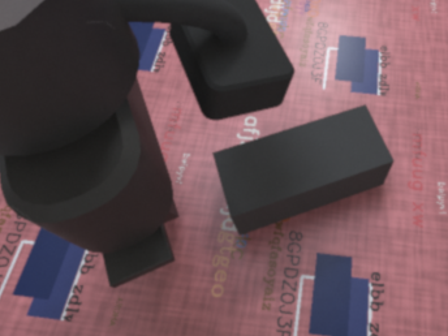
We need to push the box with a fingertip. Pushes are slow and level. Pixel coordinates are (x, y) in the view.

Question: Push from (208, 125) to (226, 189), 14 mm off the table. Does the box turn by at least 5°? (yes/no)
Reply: yes
